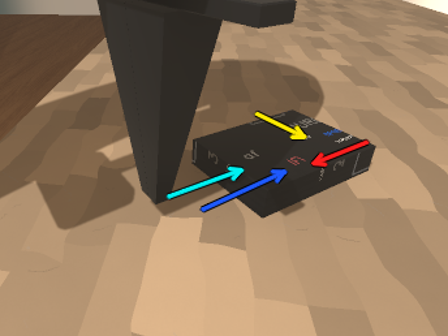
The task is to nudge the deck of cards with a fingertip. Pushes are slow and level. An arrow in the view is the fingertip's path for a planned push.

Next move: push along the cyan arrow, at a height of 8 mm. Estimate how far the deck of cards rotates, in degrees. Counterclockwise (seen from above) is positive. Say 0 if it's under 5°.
0
